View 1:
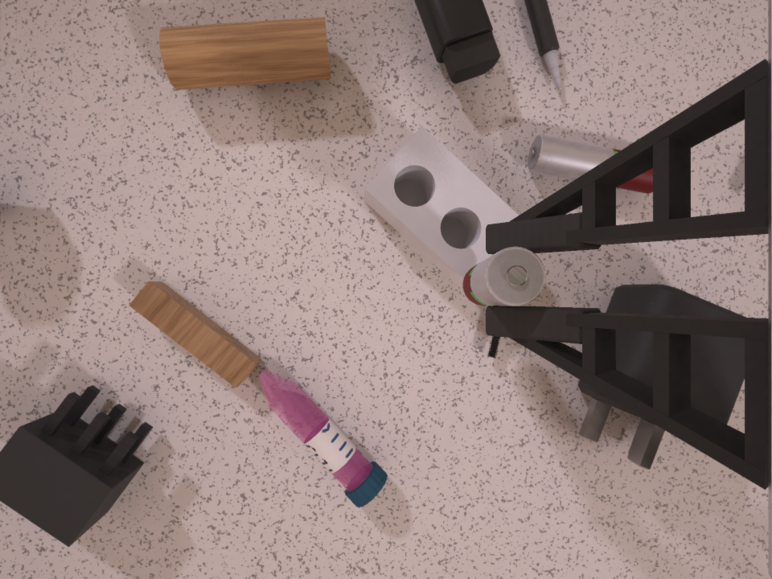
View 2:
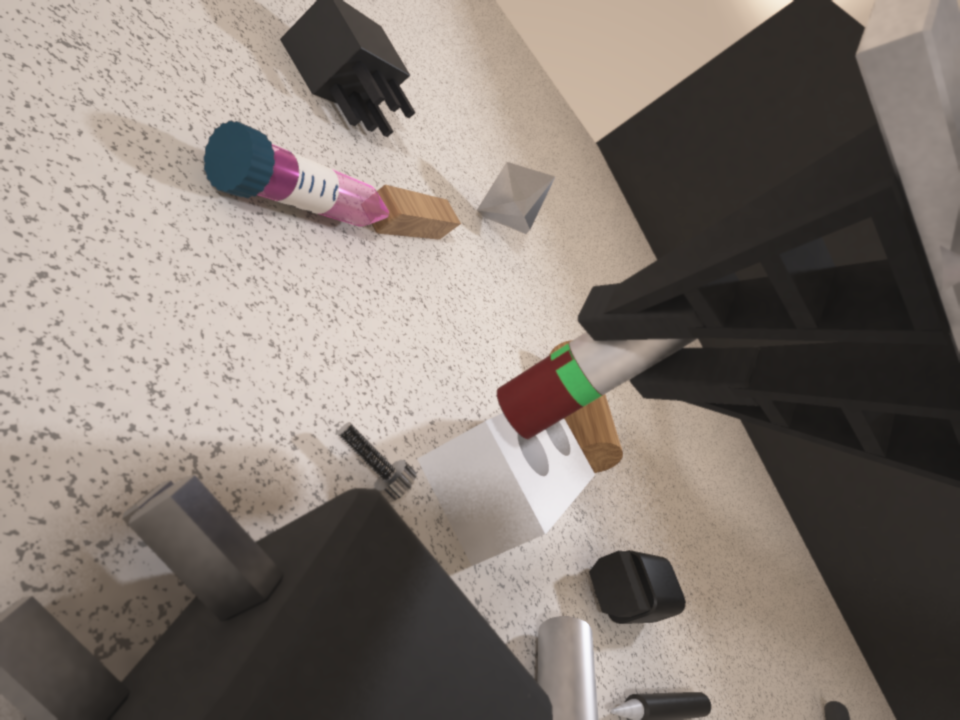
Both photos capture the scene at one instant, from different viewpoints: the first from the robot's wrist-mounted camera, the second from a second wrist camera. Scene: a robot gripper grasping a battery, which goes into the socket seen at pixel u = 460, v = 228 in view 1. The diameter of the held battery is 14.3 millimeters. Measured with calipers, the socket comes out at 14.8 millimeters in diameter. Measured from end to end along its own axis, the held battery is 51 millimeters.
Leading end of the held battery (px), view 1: [483, 284]
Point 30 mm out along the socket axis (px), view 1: [483, 215]
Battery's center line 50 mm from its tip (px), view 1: [515, 276]
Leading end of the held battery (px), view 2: [512, 413]
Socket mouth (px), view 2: [533, 450]
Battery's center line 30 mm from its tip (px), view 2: [621, 346]
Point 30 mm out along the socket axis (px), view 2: [631, 400]
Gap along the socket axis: 8 mm
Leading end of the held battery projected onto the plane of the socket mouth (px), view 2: [487, 427]
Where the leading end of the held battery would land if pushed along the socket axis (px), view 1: [477, 285]

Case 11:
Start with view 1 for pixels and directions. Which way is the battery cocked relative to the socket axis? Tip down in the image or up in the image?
Down

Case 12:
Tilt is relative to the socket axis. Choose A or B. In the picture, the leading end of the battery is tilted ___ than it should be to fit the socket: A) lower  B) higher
A

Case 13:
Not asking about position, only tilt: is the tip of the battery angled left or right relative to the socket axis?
Right

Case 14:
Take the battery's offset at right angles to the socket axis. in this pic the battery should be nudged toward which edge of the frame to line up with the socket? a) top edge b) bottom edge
a

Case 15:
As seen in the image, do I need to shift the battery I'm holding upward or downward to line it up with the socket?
upward

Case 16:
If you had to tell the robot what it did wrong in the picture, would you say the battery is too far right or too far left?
I'd say it's too far right.

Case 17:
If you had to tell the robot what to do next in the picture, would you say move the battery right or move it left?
I'd say move it left.

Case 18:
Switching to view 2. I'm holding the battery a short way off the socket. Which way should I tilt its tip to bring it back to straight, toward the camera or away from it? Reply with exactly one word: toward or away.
away
